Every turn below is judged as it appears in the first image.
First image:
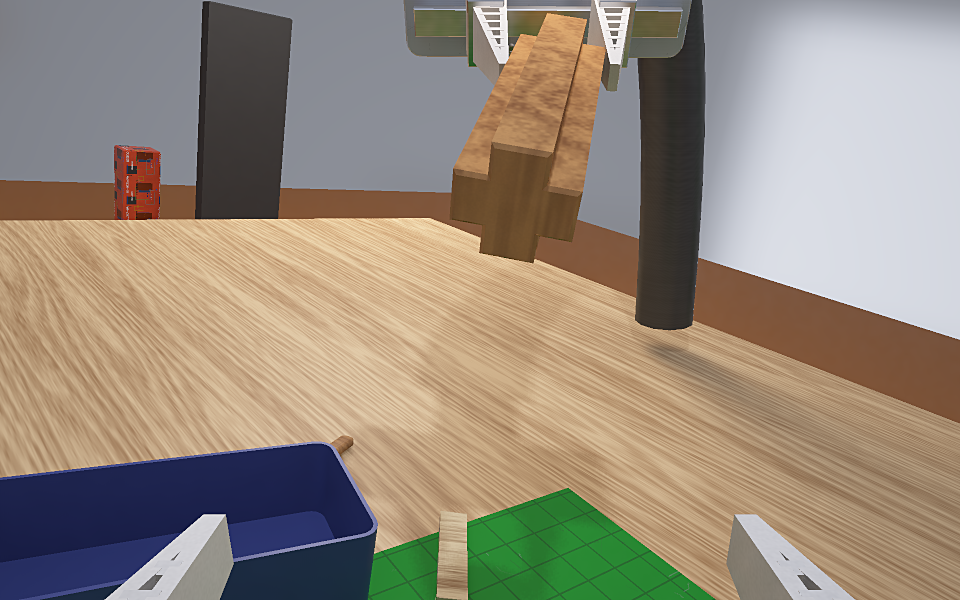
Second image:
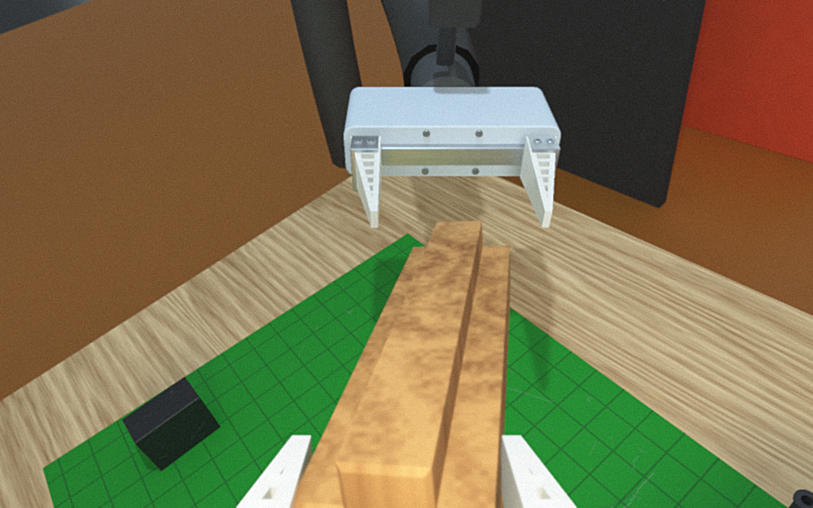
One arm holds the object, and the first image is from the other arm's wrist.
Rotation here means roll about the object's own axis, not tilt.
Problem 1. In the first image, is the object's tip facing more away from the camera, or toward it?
Toward
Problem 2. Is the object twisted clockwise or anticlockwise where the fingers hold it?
Clockwise
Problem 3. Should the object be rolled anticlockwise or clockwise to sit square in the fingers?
Anticlockwise
